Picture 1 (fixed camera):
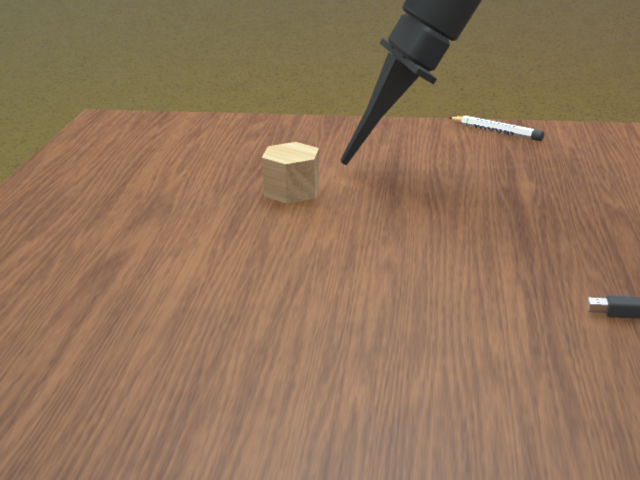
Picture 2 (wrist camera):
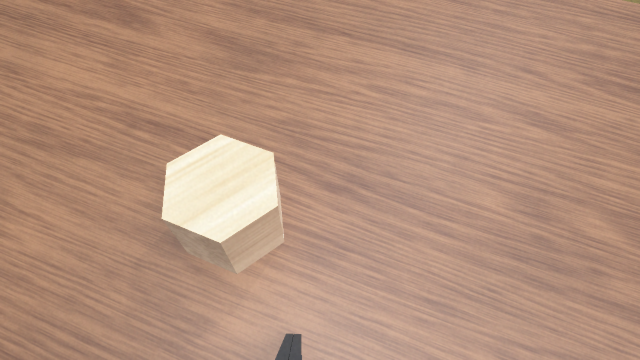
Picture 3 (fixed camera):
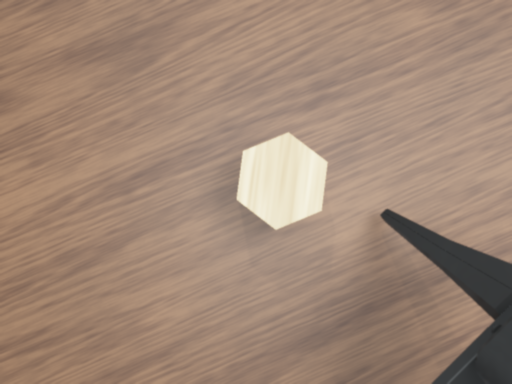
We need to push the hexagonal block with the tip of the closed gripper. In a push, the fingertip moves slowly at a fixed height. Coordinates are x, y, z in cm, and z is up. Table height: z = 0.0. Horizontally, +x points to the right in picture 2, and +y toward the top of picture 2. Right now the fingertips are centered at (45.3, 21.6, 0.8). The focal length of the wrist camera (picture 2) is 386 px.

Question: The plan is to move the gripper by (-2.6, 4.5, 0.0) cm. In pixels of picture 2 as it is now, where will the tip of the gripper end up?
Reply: (241, 236)

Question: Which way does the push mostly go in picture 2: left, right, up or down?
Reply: up

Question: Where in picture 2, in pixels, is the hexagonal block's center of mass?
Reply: (229, 205)

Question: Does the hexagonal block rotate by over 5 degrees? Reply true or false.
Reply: false

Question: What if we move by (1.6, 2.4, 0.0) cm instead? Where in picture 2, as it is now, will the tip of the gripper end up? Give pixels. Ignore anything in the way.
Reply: (331, 280)
